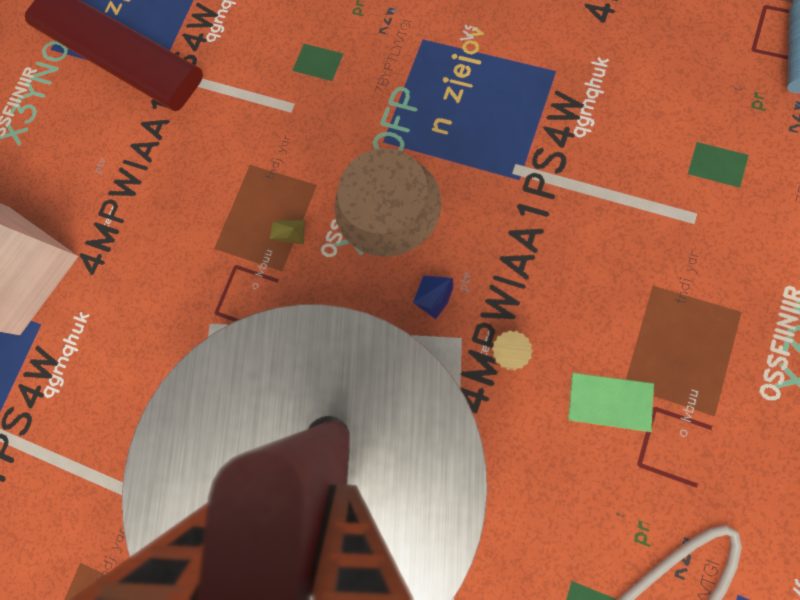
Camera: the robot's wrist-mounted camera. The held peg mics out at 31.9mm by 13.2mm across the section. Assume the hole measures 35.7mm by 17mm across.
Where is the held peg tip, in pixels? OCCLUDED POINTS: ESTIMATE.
(330, 465)

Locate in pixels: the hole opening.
(325, 464)

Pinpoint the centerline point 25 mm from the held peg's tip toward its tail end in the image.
(323, 473)

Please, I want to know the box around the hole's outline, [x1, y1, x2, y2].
[300, 416, 350, 514]

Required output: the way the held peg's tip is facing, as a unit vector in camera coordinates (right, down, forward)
[-0.04, 0.19, 0.98]

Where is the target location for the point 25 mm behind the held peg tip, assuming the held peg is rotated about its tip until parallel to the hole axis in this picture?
(323, 473)

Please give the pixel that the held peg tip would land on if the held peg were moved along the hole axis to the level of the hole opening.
(330, 464)

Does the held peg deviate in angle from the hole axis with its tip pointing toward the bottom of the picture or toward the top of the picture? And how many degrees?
0 degrees

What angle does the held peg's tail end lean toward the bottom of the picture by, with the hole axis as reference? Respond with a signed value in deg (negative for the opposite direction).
0

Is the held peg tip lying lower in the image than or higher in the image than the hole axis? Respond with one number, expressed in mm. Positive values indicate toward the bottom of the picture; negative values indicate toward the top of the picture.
0.0

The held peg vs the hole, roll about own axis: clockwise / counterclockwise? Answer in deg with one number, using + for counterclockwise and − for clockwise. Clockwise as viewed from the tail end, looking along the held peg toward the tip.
0

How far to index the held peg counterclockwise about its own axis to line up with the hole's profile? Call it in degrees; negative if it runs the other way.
0
